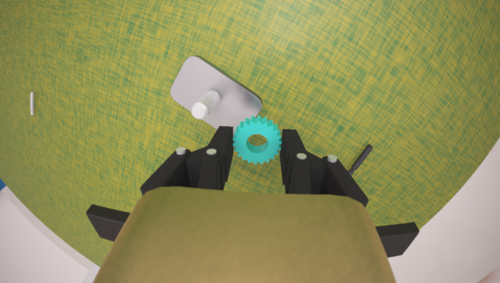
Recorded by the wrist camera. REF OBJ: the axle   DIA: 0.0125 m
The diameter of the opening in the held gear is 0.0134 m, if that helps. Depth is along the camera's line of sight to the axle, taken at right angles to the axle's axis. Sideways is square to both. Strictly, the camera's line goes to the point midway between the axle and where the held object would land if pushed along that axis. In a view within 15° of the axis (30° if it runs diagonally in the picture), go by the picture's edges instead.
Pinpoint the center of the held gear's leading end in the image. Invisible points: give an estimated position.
(257, 137)
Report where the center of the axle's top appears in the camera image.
(198, 112)
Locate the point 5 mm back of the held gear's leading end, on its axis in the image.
(257, 140)
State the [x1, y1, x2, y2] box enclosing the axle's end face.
[191, 105, 204, 118]
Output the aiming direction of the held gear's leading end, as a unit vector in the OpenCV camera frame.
[0.07, -0.48, 0.87]
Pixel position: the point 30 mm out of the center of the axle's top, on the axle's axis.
(179, 131)
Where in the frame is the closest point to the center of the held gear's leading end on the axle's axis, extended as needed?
(196, 114)
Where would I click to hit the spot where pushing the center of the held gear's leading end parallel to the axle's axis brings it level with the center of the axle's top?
(258, 134)
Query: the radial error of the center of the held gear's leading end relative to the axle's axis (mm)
42.5 mm
